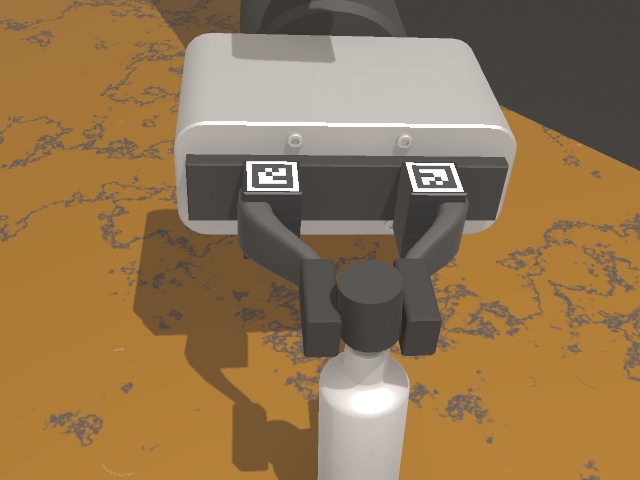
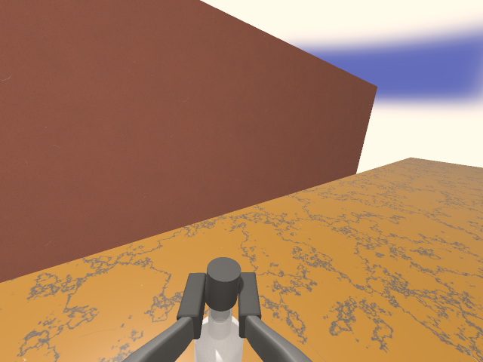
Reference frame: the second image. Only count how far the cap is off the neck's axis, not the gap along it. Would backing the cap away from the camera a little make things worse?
Yes
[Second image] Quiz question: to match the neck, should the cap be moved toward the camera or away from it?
Toward it
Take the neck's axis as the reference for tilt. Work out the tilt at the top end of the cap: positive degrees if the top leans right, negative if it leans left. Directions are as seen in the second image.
+3°
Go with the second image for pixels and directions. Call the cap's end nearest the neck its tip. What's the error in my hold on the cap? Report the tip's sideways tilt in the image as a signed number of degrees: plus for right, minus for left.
-3°
